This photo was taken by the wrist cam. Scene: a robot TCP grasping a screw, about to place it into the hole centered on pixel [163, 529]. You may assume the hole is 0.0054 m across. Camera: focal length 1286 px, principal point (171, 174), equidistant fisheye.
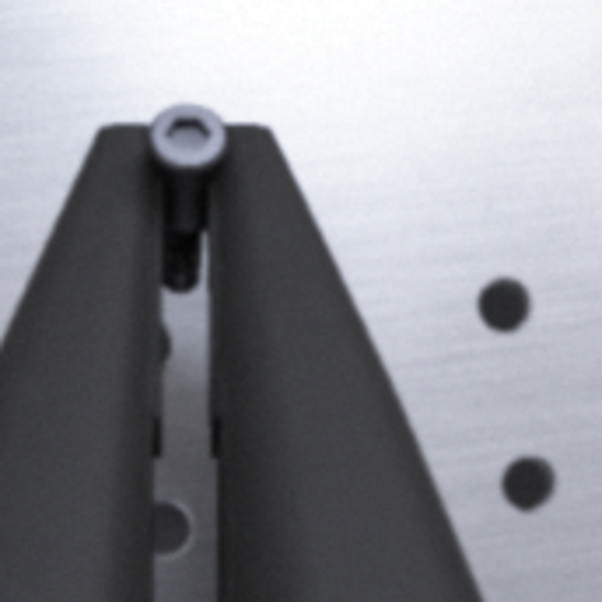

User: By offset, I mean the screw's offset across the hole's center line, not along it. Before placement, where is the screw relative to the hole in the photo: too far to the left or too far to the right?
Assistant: It's too far to the right.
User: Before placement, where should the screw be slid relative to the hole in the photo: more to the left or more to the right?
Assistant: It should be slid more to the left.
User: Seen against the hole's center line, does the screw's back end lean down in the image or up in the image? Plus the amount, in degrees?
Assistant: up, 15°
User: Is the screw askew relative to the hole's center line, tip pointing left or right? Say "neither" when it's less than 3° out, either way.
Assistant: neither
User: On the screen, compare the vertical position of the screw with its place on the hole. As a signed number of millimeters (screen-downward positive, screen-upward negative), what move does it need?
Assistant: +23.4 mm
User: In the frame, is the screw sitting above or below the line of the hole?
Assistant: Above
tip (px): (180, 276)
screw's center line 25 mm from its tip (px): (188, 134)
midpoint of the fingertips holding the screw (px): (184, 147)
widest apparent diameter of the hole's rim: 55 px
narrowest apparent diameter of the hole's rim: 54 px
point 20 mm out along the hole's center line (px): (160, 531)
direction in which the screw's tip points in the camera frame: [-0.02, 0.50, 0.87]
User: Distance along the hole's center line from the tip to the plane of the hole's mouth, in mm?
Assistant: Hard to tell when looking along the axis: about 0 to 12 mm. A look from the side would settle it.
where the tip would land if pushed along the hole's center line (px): (180, 294)
